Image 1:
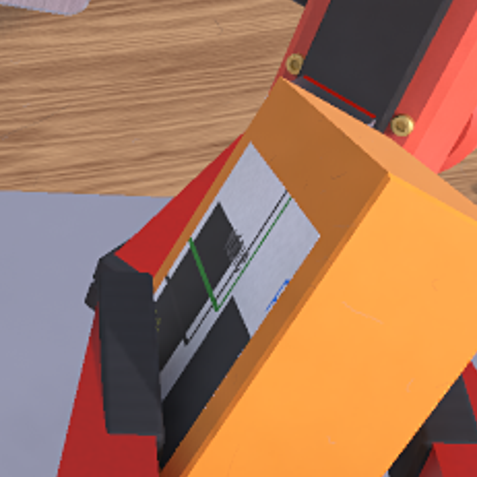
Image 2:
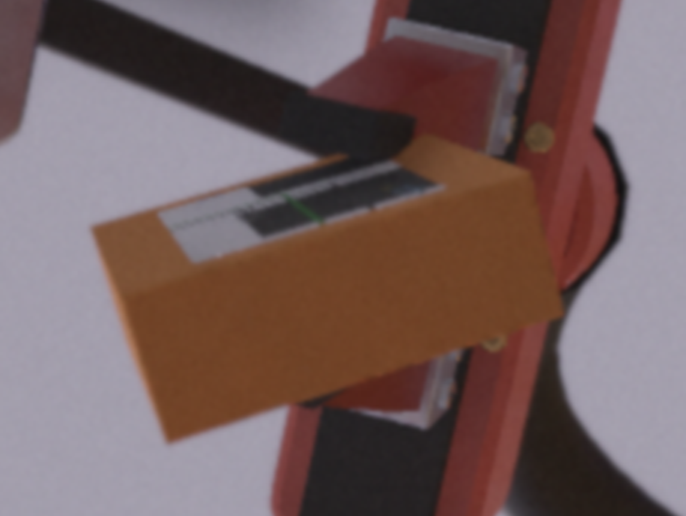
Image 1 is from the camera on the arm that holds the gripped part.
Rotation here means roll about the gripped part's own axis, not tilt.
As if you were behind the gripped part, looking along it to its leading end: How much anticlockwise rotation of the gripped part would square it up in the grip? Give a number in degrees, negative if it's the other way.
27
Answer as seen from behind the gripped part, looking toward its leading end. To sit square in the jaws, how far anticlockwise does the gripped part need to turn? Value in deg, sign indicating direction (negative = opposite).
27
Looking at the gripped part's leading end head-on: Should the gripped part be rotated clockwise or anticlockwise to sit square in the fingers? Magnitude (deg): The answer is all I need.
clockwise, 27 degrees
